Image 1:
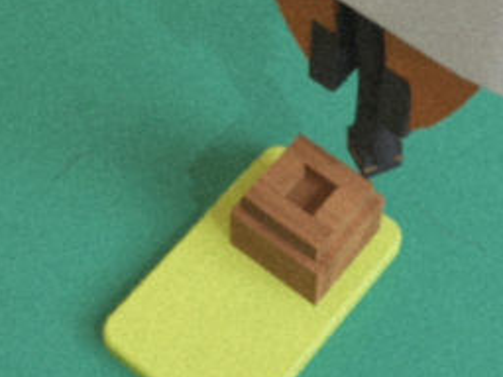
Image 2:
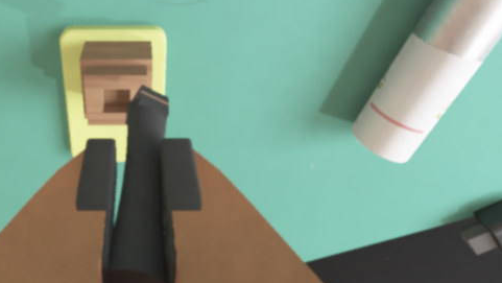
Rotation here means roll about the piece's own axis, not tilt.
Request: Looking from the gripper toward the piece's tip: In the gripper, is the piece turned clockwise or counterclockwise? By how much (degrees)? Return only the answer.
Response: clockwise, 28.1 deg
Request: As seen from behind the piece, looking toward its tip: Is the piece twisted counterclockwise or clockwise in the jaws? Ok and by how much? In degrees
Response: clockwise, 28.1 deg
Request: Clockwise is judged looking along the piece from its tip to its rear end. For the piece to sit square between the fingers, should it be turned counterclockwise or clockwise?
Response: clockwise
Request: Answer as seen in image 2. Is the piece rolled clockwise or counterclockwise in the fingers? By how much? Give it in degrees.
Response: clockwise, 28.1 deg
